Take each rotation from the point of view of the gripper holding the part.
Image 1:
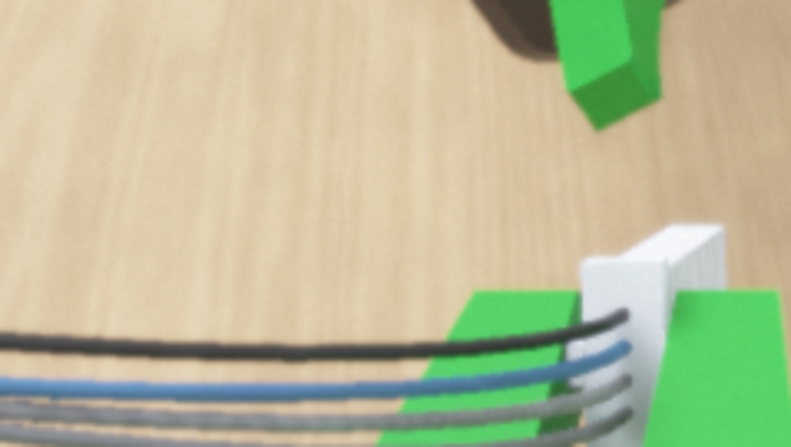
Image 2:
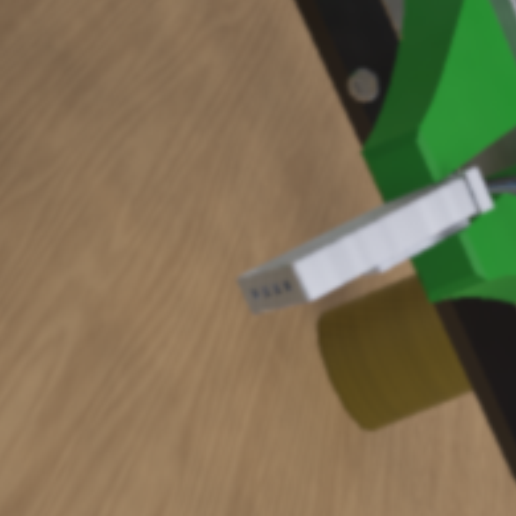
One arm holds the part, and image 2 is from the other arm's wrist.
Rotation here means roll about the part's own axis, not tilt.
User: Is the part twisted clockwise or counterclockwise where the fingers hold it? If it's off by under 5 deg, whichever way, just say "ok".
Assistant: ok
